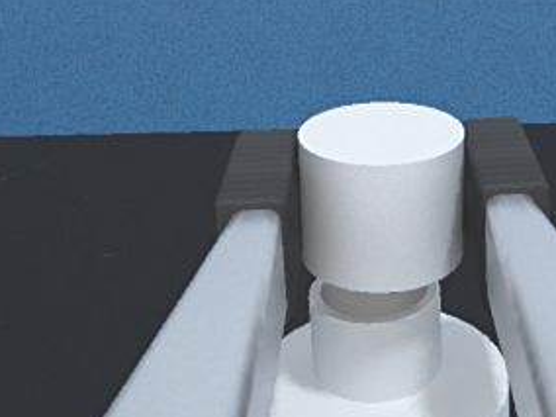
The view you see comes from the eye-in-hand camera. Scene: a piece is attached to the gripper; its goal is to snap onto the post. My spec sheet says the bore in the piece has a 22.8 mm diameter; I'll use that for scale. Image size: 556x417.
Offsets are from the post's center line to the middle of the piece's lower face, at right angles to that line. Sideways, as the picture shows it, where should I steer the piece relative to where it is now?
Further left
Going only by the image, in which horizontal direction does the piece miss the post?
Rightward
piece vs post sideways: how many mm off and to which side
1.7 mm, right
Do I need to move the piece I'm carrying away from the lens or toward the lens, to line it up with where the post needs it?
I need to move it away from the lens.
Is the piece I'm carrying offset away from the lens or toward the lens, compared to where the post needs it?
It's offset toward the lens.
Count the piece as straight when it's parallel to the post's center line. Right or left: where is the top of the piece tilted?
right
